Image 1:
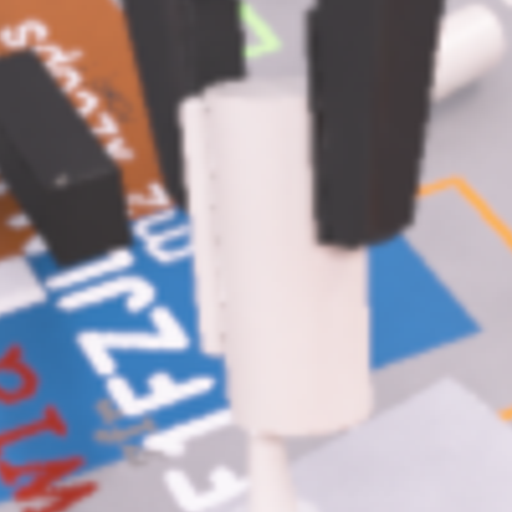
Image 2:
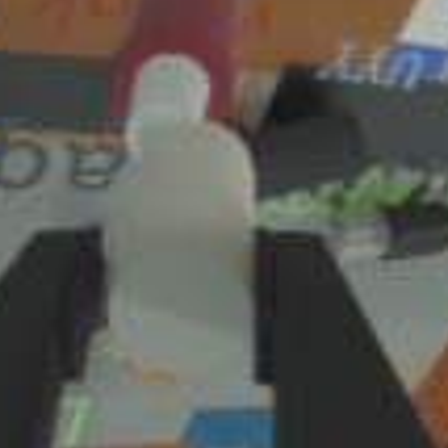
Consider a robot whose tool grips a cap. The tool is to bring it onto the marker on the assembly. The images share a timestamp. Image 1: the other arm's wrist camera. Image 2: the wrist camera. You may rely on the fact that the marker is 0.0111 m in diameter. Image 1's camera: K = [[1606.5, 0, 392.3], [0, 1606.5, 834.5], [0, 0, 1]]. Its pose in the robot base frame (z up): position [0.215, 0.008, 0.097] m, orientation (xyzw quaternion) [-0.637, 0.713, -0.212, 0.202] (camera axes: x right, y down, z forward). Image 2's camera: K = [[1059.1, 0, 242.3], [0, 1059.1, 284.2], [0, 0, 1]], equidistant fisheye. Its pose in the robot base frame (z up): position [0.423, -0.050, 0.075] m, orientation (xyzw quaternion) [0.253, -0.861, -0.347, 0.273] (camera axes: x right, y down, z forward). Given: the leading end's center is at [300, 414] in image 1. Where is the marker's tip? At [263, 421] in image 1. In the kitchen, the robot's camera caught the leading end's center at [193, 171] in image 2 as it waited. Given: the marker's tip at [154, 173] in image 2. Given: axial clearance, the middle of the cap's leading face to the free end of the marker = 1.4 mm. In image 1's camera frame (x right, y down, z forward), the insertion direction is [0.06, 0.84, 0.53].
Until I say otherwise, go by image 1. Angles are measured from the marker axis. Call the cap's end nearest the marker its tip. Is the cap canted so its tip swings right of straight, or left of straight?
Left
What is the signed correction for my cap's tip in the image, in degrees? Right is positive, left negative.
2°
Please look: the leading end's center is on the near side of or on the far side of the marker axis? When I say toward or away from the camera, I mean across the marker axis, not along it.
near side
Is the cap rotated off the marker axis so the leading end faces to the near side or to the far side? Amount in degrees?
0°
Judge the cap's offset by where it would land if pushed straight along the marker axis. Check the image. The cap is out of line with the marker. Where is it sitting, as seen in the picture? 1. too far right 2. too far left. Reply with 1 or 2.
1
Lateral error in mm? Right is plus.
4 mm
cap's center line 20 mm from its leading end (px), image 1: [289, 214]
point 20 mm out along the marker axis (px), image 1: [243, 225]
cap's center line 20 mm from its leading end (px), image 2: [186, 255]
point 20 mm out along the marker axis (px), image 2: [137, 260]
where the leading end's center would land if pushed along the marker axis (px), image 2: [194, 166]
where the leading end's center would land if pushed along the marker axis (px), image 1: [302, 427]
